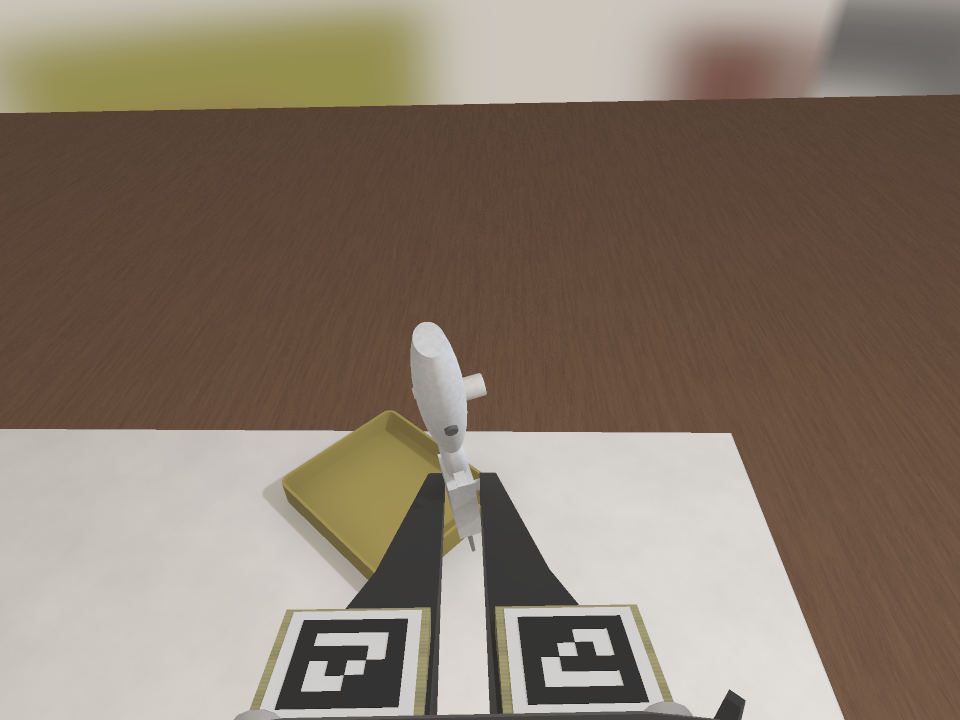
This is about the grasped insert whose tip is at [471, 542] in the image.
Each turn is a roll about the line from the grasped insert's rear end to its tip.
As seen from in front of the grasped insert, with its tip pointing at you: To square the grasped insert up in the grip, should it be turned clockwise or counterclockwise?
Counterclockwise

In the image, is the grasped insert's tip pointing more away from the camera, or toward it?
Away

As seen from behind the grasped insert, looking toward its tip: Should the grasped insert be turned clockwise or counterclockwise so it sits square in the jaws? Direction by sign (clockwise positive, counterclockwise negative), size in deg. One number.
16

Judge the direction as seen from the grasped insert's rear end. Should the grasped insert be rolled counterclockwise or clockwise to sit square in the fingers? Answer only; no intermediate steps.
Clockwise
